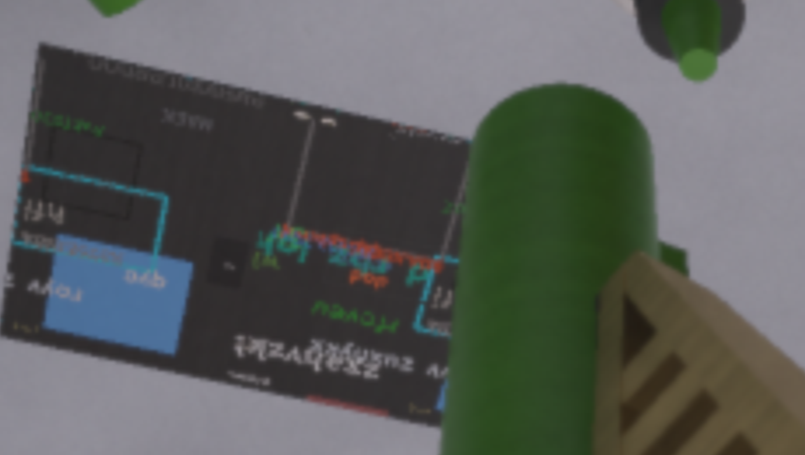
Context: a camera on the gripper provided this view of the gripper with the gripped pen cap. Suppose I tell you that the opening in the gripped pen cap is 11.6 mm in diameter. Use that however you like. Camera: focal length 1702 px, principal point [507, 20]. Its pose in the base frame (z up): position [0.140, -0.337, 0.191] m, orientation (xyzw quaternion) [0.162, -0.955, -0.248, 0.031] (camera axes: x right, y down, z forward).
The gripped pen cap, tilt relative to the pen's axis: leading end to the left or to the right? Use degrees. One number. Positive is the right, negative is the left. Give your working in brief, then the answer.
Leading end at [561, 158]
30 mm back along its center line: [555, 421]
If it were straight, that would be at [564, 411]
The difference has a component of 9.9 px to the left
At about 15.19 px/mm, that's 9.9 / 15.19 = 0.7 mm
Its back end leans asin(0.7 / 30) = 1° that way, so its leading end points to the right
Answer: +1

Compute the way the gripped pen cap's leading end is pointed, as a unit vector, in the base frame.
[-0.01, -0.03, -1.00]

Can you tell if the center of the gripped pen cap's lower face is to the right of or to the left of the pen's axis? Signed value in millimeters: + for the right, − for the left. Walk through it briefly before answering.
Leading end at [561, 158], pen at [698, 65]
Gap along the axis ≈ 2.0 mm
Pushed straight on, it lands at [561, 144]
Its miss has a component of 142.9 px to the left
Scale that way ≈ 12.38 px/mm
Offset = 142.9 / 12.38 = 11.5 mm
Answer: -11.5

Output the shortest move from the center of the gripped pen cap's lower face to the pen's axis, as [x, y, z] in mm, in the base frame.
[-7.7, -10.8, 0.0]

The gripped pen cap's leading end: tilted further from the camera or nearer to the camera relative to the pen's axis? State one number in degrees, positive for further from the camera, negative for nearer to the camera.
-1

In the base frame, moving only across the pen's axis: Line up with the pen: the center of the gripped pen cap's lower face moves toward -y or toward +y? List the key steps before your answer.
Move to the right ≈ 11.5 mm, along [-0.91, -0.42, 0.00]
Move further from the camera ≈ -6.5 mm, along [-0.42, 0.91, 0.00]
y: 11.5 × -0.42 + -6.5 × 0.91 = -10.7 mm
Answer: -y

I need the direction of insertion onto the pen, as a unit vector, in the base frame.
[0.00, 0.00, -1.00]

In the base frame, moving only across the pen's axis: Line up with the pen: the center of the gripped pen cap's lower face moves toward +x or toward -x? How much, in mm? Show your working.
Move to the right ≈ 11.5 mm, along [-0.91, -0.42, 0.00]
Move further from the camera ≈ -6.5 mm, along [-0.42, 0.91, 0.00]
x: 11.5 × -0.91 + -6.5 × -0.42 = -7.7 mm
Answer: 7.7 mm -x

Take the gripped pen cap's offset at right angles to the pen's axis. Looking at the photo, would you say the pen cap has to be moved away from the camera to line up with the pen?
No

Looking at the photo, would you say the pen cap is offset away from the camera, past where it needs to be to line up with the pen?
Yes
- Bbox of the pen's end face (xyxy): [679, 49, 717, 82]
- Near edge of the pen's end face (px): [697, 49]
